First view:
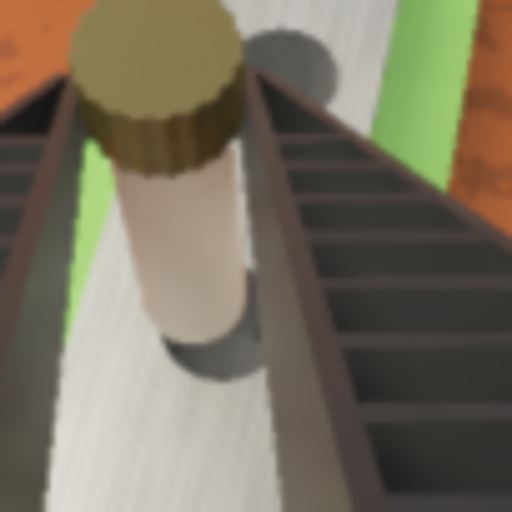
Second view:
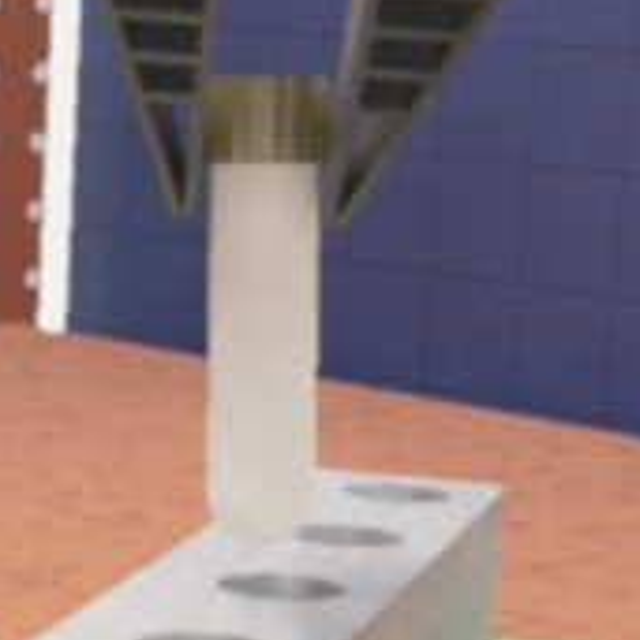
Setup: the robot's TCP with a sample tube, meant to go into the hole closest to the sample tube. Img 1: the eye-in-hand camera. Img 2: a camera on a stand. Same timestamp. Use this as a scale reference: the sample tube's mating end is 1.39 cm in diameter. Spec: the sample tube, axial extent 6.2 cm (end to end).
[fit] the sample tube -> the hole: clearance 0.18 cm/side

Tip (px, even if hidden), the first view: [196, 311]
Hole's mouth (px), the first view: [220, 320]
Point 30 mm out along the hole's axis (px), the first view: [218, 231]
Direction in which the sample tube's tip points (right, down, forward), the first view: [0.09, 0.59, 0.80]
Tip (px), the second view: [259, 544]
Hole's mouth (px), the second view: [281, 587]
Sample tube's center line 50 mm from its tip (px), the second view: [264, 168]
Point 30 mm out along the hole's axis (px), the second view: [294, 365]
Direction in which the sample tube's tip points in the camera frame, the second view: [0.00, 0.99, 0.10]
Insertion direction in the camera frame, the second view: [-0.03, 0.98, 0.17]
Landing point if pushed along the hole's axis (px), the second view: [257, 587]
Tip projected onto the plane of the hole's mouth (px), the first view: [197, 327]

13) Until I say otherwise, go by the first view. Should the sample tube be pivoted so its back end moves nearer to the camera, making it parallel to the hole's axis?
Yes

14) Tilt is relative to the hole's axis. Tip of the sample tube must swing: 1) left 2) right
1
